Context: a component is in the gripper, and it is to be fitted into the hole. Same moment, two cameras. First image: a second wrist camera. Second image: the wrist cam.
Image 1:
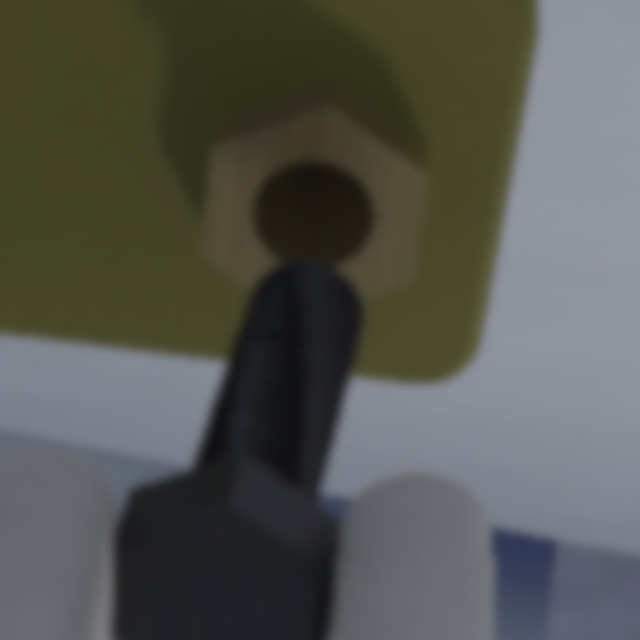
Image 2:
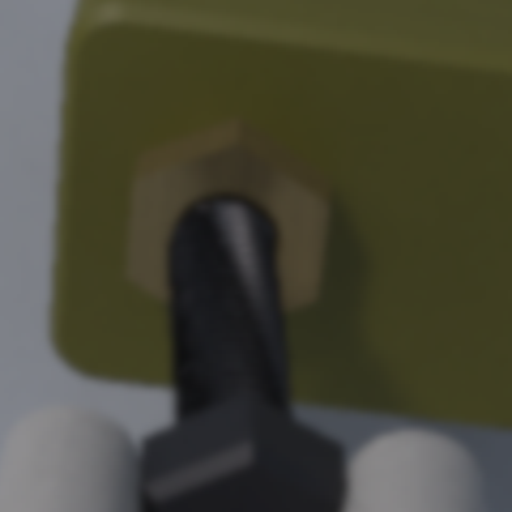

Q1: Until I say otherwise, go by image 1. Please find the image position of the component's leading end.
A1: (307, 308)

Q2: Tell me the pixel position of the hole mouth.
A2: (313, 216)

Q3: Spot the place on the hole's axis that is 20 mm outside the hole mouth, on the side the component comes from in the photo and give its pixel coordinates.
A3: (300, 380)

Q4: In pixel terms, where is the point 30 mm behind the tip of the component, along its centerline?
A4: (227, 575)

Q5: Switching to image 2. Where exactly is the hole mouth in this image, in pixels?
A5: (226, 242)

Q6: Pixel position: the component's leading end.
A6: (221, 246)

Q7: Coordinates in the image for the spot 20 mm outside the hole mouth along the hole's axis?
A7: (206, 395)

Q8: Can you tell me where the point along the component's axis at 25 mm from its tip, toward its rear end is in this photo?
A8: (236, 457)

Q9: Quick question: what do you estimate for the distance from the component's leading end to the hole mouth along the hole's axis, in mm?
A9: 6 mm

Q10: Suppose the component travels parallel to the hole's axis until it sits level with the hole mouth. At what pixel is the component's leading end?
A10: (227, 202)

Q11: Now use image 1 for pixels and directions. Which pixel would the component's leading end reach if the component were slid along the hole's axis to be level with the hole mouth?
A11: (311, 259)

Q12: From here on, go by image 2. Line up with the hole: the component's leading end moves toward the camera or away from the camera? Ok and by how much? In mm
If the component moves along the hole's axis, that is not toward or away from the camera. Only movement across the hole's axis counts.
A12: Away, 3 mm

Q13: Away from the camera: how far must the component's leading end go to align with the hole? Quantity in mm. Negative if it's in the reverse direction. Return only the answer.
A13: +3

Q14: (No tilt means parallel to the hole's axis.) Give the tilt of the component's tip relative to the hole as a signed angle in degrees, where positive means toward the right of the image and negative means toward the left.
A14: -6°

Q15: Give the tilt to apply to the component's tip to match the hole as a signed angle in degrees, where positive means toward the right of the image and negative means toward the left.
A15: +6°

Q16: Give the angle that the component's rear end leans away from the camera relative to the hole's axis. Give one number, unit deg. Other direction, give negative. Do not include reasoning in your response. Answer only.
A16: 0
